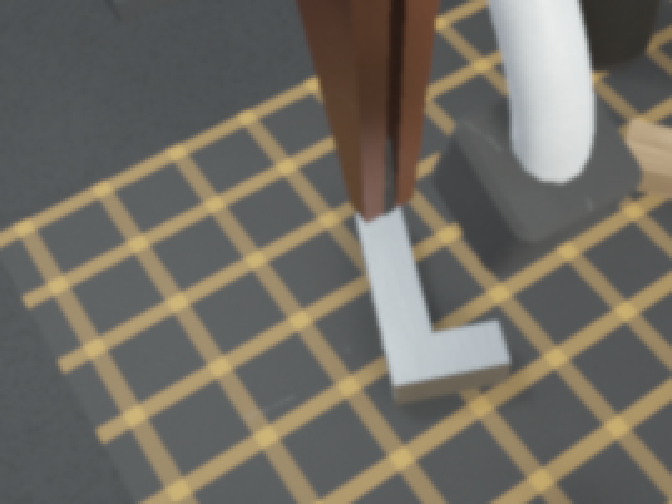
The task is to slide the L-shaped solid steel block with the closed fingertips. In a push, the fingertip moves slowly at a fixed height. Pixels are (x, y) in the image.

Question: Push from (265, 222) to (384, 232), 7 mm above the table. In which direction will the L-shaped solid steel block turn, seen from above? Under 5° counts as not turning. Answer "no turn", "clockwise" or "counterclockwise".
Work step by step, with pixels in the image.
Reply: In the image, it goes mostly right.
The center of mass is at (414, 314).
The push's line passes above the center of mass.
Pushing right, above the center of mass, turns it clockwise.
Answer: clockwise
